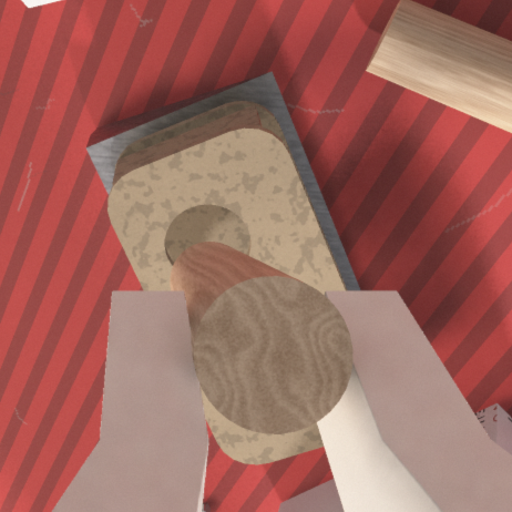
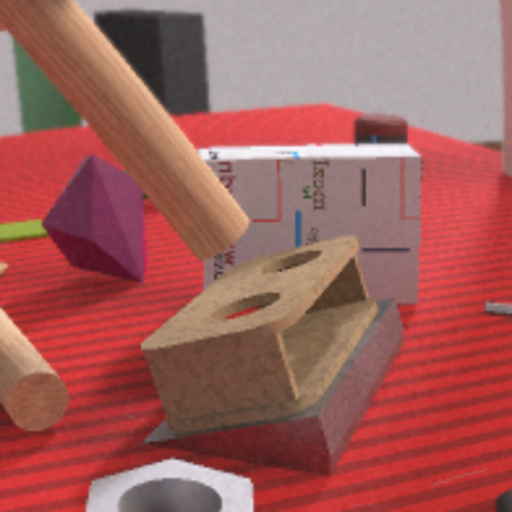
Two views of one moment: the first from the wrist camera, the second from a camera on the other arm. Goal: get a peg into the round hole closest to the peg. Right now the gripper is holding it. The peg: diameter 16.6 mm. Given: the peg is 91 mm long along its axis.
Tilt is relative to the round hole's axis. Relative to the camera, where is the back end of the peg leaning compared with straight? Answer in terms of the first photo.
Toward the camera

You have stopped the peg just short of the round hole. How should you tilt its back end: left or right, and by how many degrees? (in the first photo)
Left, 3.8°
